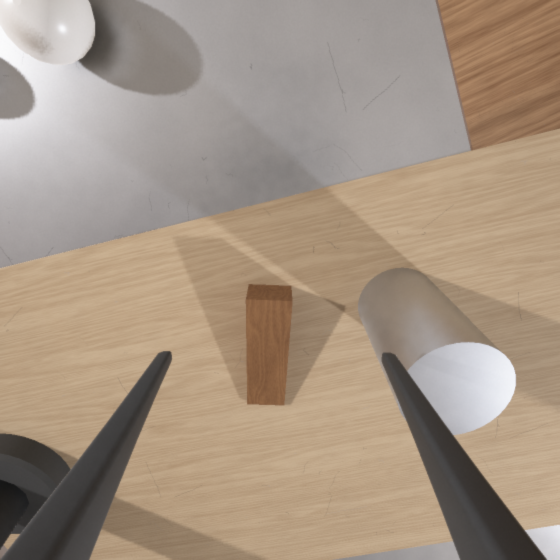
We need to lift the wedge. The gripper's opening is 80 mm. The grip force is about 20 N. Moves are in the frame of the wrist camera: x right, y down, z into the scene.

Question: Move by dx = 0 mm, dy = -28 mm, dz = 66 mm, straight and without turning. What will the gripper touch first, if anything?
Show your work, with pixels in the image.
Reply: Path of the gripper's tip: (277, 356) to (277, 282)
Height above the table: 93 mm to 21 mm
Nothing is in the way.
Answer: Nothing

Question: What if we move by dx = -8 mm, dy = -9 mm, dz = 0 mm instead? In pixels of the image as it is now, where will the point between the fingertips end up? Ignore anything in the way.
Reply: (257, 333)

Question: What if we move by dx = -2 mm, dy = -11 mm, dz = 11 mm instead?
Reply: (271, 325)

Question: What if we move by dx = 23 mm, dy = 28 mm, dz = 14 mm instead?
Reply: (332, 415)

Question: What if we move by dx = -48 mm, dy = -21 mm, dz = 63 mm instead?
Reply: (191, 295)

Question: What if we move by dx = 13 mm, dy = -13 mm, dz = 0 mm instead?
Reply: (311, 323)

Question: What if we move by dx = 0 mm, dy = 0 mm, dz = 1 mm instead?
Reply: (277, 355)

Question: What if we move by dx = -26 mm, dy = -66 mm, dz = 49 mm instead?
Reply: (228, 208)

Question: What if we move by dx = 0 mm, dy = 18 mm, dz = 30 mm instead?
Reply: (277, 380)
